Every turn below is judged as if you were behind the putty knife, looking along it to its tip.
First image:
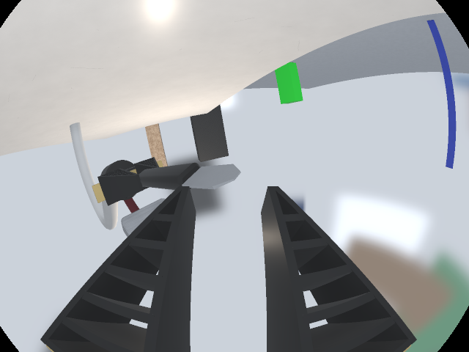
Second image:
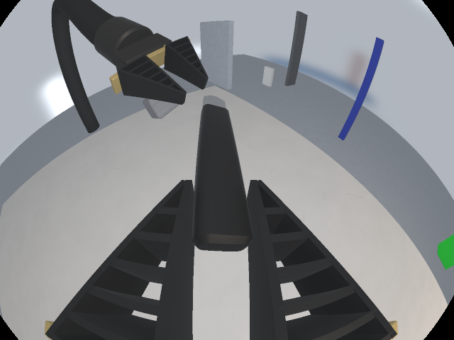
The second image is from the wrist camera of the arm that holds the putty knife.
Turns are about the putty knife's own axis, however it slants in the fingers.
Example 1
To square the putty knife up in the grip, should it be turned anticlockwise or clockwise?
Anticlockwise

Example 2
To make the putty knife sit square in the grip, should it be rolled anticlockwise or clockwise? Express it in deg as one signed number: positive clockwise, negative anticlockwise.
-18
